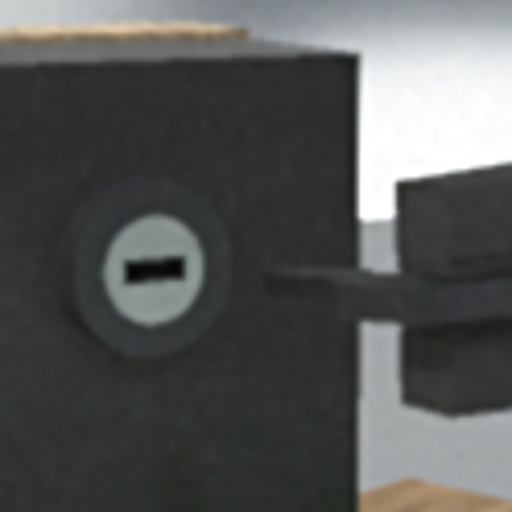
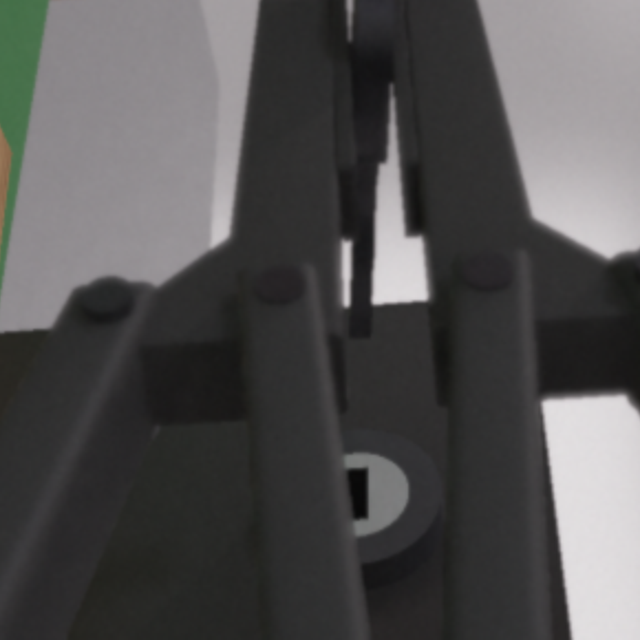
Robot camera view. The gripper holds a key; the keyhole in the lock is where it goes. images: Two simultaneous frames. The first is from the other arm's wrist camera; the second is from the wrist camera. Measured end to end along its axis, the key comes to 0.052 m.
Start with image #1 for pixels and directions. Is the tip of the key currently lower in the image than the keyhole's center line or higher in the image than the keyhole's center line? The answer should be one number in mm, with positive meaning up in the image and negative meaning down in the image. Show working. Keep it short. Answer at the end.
Tip at (285, 279), keyhole at (154, 270)
Gap along the axis ≈ 32.4 mm
Pushed straight in, it lands at (163, 243)
Its miss has a component of 28.3 px up in the image
Scale that way ≈ 7.36 px/mm
Offset = 28.3 / 7.36 = 3.8 mm
Final answer: 3.8

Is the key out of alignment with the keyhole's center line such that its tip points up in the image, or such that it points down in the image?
Down

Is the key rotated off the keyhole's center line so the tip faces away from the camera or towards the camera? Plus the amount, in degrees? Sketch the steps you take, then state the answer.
If it were straight, the key would be seen about 32° from end-on
It's seen about 26° from end-on
Its rear end leans 32 - 26 = 6° towards the camera, so its tip points away from the camera
Final answer: 6° away

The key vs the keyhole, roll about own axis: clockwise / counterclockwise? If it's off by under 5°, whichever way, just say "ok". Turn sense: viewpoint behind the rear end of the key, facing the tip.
ok
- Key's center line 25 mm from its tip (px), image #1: (381, 287)
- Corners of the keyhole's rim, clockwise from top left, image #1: (123, 260), (185, 254), (185, 279), (123, 285)
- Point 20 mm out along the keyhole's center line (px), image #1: (226, 293)
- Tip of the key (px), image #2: (359, 332)
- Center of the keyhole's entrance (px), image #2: (356, 493)
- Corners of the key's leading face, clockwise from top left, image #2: (348, 325), (370, 325), (371, 338), (349, 338)
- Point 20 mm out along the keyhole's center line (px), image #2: (341, 394)
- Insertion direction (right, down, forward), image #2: [0.08, 0.80, 0.59]
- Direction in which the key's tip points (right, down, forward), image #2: [-0.04, 0.85, 0.52]
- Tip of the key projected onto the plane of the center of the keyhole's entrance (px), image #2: (382, 499)

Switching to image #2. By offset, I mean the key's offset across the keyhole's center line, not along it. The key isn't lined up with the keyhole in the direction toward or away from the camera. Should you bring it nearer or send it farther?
Farther
